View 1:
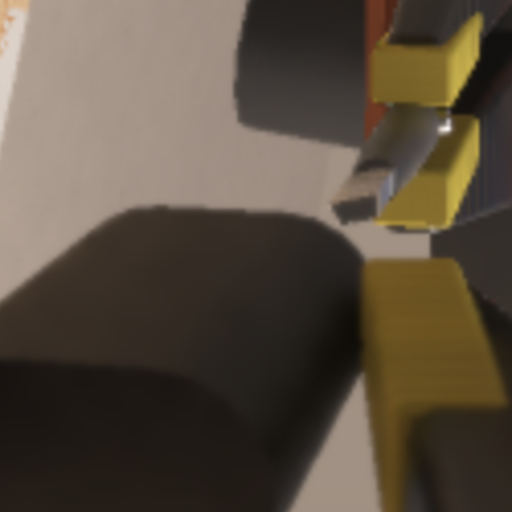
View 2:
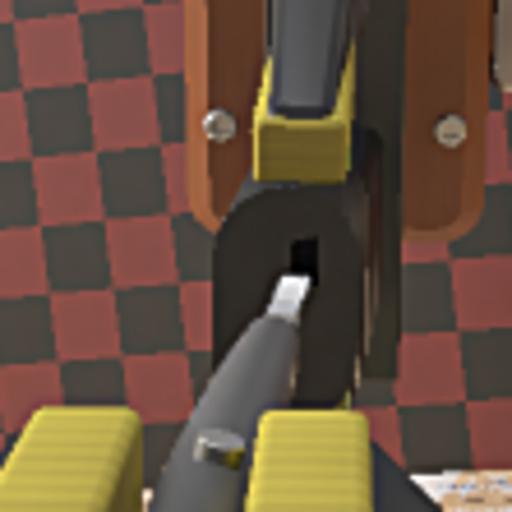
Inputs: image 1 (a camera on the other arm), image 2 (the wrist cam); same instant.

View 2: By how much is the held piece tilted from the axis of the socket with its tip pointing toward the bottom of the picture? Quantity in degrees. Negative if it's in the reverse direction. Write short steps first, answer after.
Tip at (290, 298)
30 mm back along its center line: (245, 407)
If it were straight, that would be at (266, 389)
The difference has a component of 18.3 px toward the bottom of the picture
At about 14.14 px/mm, that's 18.3 / 14.14 = 1.3 mm
Its back end leans asin(1.3 / 30) = 2° that way, so its tip points toward the top of the picture
Answer: -2
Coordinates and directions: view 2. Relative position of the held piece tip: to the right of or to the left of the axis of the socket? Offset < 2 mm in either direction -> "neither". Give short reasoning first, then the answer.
Tip at (290, 298), socket at (304, 261)
Gap along the axis ≈ 23.1 mm
Pushed straight in, it lands at (304, 248)
Its miss has a component of 0.1 px to the right
Scale that way ≈ 10.47 px/mm
Offset = 0.1 / 10.47 = 0.0 mm
Answer: neither
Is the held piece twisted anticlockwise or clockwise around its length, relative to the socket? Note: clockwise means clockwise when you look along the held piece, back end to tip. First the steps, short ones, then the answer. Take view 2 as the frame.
Across its tip, its midline runs from (278, 295) to (303, 301)
Matched to the socket, that would run from (277, 298) to (303, 298)
So it's rolled about 14° clockwise
Answer: clockwise
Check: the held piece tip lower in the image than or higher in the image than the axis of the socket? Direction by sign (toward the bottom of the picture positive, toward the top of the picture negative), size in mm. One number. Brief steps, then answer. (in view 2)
Tip at (290, 298), socket at (304, 261)
Gap along the axis ≈ 23.1 mm
Pushed straight in, it lands at (304, 248)
Its miss has a component of 13.1 px toward the top of the picture
Scale that way ≈ 10.3 px/mm
Offset = 13.1 / 10.3 = 1.3 mm
Answer: -1.3
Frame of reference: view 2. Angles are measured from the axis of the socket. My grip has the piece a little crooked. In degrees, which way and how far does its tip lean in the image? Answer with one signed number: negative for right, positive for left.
-3°
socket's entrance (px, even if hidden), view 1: (283, 284)
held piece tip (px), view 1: (355, 210)
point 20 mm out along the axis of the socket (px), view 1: (334, 218)
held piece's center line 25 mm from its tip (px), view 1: (387, 162)
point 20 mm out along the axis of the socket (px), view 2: (292, 305)
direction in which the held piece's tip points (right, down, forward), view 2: [0.05, -0.17, 0.98]
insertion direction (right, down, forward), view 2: [0.00, -0.13, 0.99]
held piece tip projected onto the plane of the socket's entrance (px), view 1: (301, 285)
